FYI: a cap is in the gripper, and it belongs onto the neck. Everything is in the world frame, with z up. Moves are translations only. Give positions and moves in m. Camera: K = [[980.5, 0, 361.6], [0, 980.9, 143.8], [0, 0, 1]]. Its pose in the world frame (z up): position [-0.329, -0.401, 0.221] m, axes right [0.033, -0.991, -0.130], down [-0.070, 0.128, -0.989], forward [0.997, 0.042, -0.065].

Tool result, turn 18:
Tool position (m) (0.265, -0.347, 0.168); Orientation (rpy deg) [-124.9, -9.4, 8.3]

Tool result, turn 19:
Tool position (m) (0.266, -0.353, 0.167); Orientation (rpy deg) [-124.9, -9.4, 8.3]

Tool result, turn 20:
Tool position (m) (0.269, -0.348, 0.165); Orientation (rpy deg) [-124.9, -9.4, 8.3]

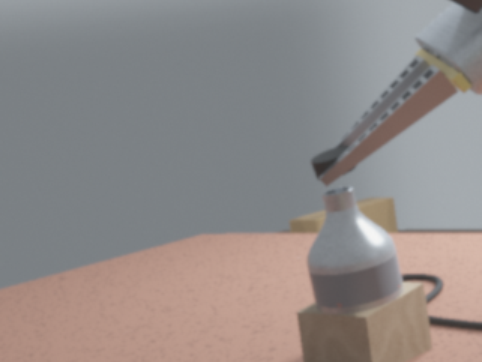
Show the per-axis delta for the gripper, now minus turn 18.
(0.004, -0.001, -0.003)
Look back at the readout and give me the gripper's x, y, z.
(0.269, -0.348, 0.165)
